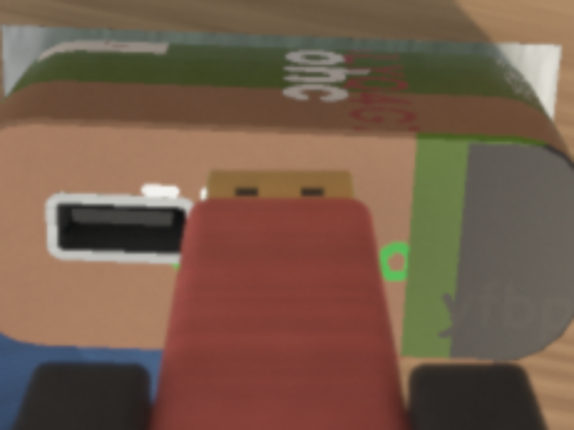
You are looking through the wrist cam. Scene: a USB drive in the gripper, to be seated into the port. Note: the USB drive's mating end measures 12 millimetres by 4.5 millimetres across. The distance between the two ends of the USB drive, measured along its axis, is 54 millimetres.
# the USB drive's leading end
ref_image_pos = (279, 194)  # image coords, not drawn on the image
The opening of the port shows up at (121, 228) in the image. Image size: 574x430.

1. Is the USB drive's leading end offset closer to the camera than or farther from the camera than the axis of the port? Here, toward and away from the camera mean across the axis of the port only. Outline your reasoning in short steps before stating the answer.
Tip at (279, 194), port at (121, 228)
Gap along the axis ≈ 12.1 mm
Pushed straight in, it lands at (282, 149)
Its miss has a component of 111.2 px closer to the camera
Scale that way ≈ 9.89 px/mm
Offset = 111.2 / 9.89 = 11.2 mm
Answer: closer
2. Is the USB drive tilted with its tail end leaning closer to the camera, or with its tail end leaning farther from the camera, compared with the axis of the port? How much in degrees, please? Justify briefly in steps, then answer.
If it were straight, the USB drive would be seen about 20° from end-on
It's seen about 20° from end-on
Its tail end leans 20 - 20 = 0°
Answer: 0 degrees
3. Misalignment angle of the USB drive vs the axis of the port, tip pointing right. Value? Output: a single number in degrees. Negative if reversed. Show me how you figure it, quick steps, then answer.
Tip at (279, 194)
30 mm back along its center line: (279, 355)
If it were straight, that would be at (271, 355)
The difference has a component of 8.0 px right
At about 15.57 px/mm, that's 8.0 / 15.57 = 0.5 mm
Its tail end leans asin(0.5 / 30) = 1° that way, so its tip points left
Answer: -1
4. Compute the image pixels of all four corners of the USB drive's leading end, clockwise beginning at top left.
(208, 169), (350, 169), (349, 218), (209, 218)
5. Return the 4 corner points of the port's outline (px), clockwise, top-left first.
(55, 202), (186, 207), (185, 255), (57, 250)
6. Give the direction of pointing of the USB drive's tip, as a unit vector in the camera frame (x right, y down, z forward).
[0.01, -0.36, 0.93]
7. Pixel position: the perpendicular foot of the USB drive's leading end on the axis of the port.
(103, 279)
